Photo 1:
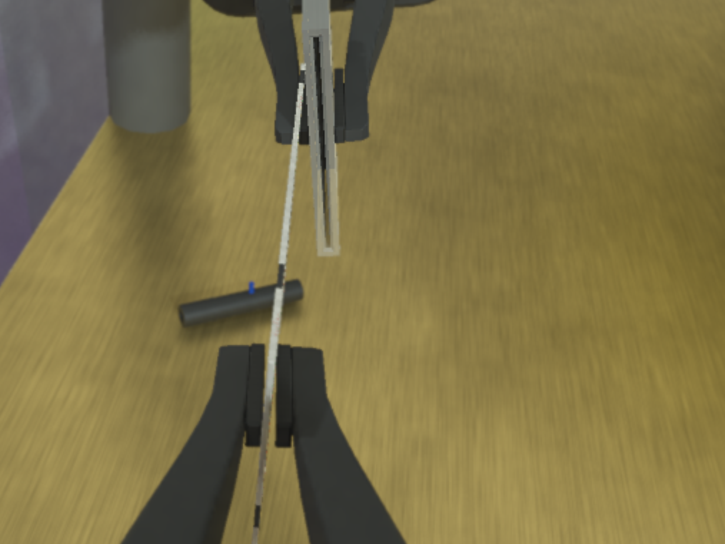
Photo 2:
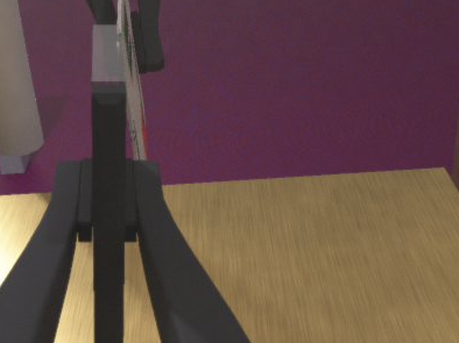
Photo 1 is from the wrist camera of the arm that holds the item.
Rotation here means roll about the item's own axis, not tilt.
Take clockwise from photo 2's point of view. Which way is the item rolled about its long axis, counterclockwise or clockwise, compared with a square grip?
counterclockwise
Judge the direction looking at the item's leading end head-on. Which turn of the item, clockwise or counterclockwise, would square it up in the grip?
clockwise
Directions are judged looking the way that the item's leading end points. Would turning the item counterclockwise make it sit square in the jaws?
yes
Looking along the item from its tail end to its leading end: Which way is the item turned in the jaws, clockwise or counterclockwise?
clockwise
